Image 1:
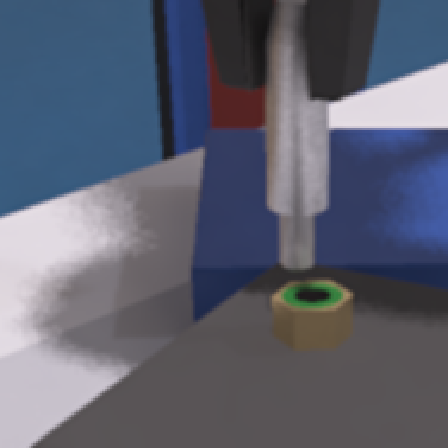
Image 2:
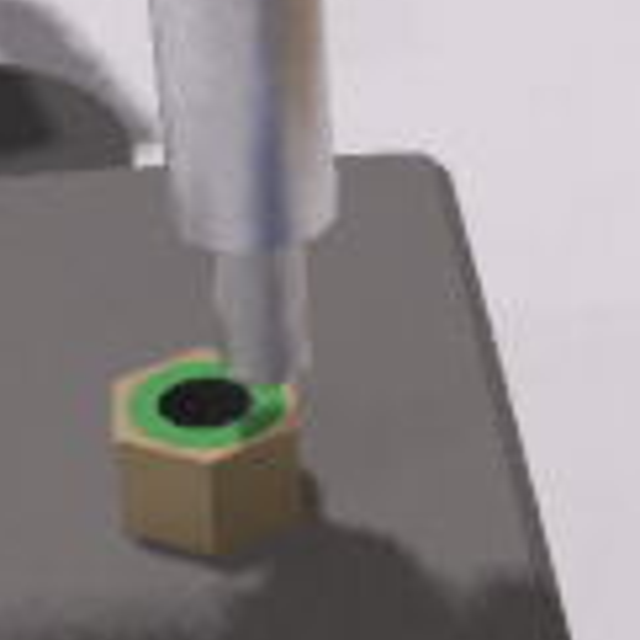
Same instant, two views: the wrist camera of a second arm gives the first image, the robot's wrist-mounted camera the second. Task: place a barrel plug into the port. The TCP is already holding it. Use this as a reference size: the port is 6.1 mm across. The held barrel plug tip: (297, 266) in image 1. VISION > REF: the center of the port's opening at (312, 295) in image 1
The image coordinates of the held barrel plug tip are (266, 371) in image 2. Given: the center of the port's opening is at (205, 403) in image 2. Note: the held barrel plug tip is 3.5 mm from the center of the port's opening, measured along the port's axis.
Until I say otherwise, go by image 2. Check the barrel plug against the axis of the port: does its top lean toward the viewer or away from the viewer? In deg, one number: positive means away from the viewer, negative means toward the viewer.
+1
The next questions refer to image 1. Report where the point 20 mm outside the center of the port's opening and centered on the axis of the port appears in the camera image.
(310, 178)
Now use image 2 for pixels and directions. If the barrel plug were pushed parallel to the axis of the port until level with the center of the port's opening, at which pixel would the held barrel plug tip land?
(268, 418)
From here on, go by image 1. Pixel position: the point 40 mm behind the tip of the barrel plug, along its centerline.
(297, 22)
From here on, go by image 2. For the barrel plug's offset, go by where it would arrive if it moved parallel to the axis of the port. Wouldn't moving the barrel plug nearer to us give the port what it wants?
No
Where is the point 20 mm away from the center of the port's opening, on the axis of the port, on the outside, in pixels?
(187, 116)
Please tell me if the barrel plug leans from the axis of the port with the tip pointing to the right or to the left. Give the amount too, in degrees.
Right, 2°
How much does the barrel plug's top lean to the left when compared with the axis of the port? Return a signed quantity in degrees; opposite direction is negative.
+2
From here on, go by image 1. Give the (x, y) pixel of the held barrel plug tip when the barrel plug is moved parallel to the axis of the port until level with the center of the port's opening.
(297, 286)
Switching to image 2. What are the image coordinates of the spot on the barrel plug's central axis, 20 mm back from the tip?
(242, 72)
